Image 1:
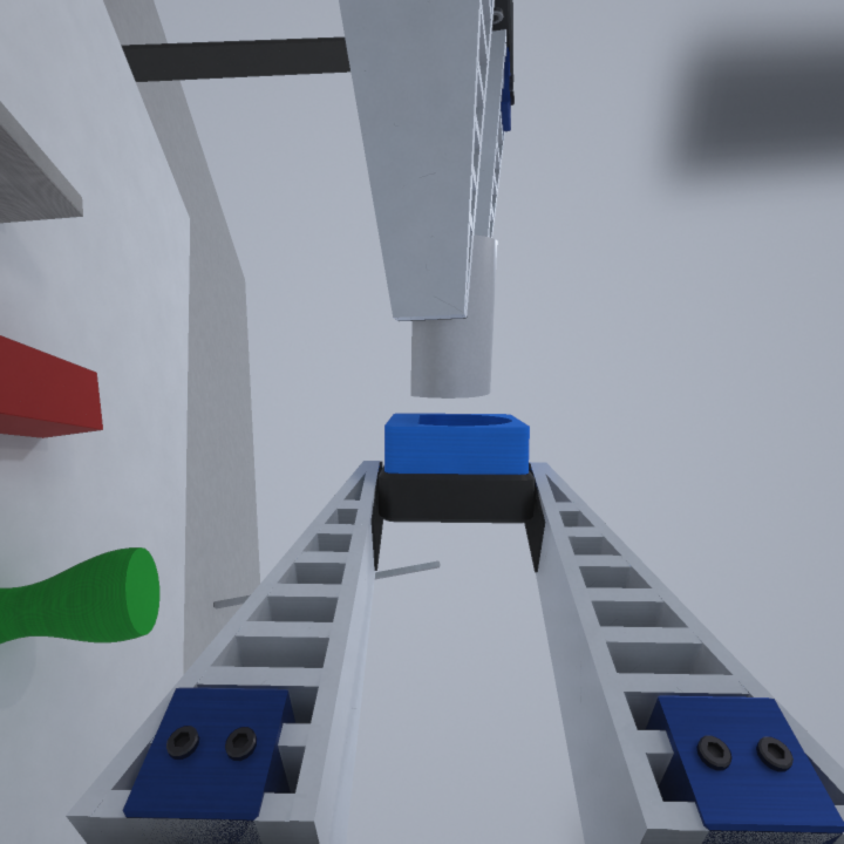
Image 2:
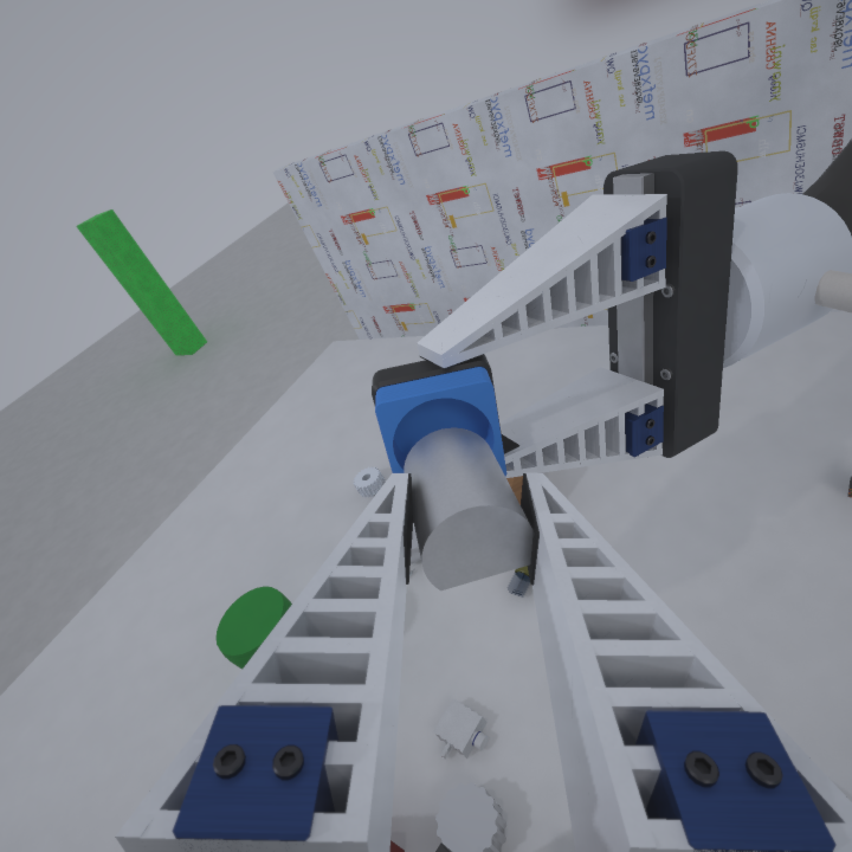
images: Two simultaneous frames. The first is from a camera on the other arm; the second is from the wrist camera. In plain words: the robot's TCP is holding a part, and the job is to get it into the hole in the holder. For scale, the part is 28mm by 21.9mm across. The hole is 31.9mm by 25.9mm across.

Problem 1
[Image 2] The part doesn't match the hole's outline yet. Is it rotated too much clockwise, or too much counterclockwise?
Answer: It's rotated too much counterclockwise.

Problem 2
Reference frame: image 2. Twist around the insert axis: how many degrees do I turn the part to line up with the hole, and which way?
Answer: 2°, clockwise

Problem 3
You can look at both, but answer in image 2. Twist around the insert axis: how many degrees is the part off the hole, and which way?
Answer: 2°, counterclockwise

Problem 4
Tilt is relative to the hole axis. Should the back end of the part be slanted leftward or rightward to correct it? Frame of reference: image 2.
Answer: It should be slanted leftward.

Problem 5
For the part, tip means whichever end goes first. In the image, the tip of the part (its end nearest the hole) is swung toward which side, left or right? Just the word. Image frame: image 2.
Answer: left

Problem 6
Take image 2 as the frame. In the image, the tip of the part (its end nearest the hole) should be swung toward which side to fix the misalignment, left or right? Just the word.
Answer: right

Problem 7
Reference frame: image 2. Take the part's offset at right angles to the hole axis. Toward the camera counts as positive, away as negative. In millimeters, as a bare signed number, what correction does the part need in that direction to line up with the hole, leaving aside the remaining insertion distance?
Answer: 4.2
